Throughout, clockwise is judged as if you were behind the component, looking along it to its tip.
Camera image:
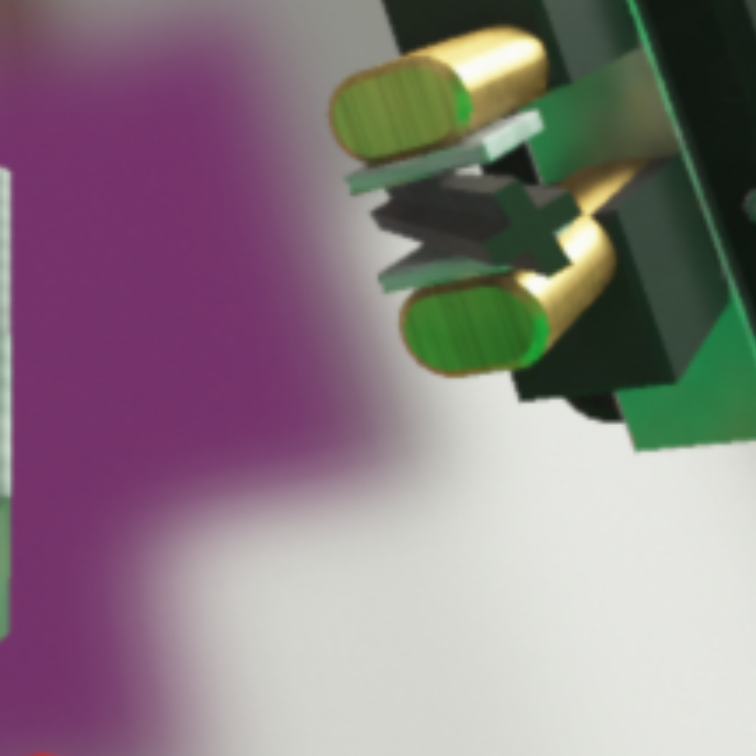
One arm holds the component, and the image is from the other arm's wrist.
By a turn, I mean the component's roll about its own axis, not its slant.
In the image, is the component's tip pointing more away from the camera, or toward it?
toward
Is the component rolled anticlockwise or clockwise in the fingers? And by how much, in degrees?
14 deg clockwise
